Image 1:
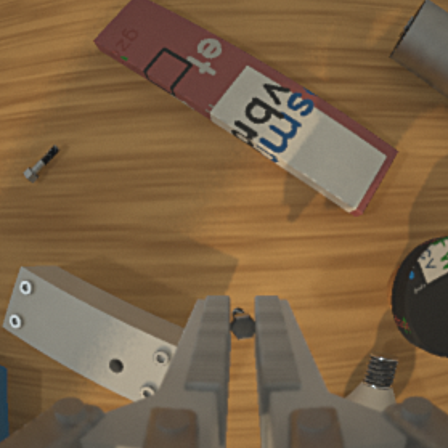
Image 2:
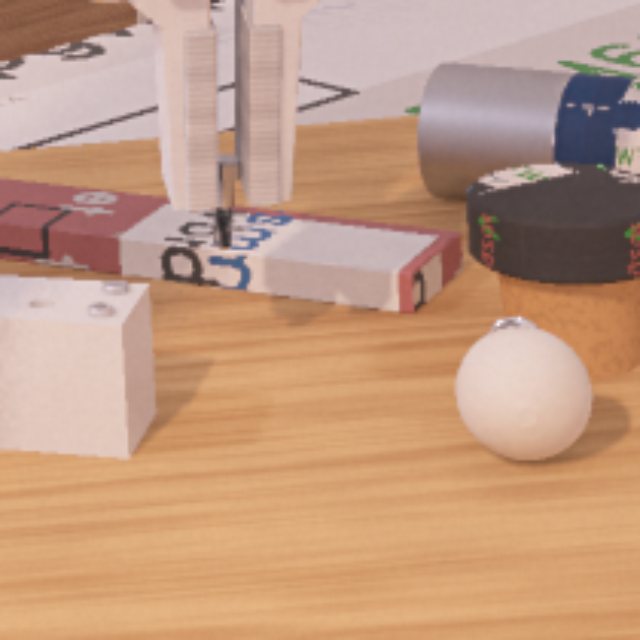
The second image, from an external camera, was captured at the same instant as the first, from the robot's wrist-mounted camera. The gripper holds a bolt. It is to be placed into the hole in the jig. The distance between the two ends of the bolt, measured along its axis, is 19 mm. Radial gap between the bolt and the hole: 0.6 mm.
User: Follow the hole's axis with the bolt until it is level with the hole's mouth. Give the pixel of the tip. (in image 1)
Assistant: (238,312)
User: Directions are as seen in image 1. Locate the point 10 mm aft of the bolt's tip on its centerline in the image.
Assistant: (241,320)
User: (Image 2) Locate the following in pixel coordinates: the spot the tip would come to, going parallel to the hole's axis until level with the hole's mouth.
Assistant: (223,257)
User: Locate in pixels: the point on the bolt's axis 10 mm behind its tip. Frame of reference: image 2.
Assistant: (224,200)
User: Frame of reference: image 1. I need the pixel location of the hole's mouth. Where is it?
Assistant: (116,365)
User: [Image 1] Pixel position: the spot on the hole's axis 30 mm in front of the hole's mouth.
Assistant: (79,396)
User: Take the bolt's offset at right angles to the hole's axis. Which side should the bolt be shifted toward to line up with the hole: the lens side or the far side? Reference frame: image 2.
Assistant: the lens side
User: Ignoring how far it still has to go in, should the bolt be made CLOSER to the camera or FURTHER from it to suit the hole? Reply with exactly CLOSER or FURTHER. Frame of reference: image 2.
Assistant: CLOSER
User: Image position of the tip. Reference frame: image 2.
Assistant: (222,246)
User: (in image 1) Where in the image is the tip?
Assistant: (238,313)
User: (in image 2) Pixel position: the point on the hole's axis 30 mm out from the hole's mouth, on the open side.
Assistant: (33,160)
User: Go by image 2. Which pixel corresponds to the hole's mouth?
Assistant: (41,303)
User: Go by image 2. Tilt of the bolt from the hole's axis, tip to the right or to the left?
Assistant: Left
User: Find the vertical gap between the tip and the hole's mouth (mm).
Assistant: 2
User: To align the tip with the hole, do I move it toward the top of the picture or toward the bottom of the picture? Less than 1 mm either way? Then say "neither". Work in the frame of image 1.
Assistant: Down
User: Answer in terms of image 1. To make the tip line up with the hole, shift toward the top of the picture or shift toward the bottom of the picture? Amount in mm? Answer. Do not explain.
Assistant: 20 mm down
